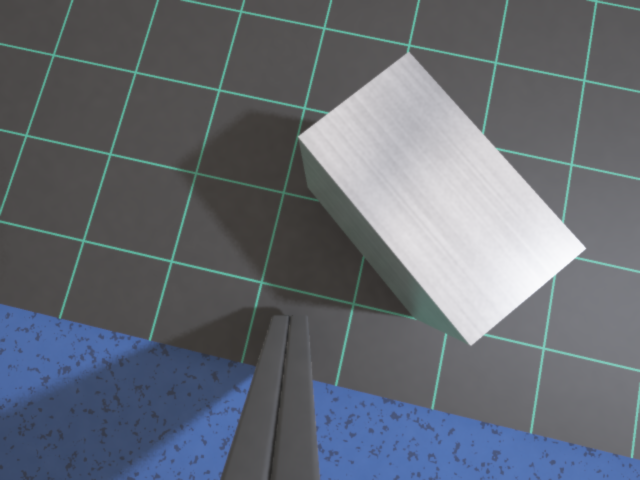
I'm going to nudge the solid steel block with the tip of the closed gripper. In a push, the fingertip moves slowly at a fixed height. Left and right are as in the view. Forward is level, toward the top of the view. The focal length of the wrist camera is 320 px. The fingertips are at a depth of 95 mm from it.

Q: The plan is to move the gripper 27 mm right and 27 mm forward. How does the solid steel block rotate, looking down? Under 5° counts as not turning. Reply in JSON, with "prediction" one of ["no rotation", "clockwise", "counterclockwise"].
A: {"prediction": "no rotation"}

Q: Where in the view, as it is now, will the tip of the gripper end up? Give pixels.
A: (382, 236)
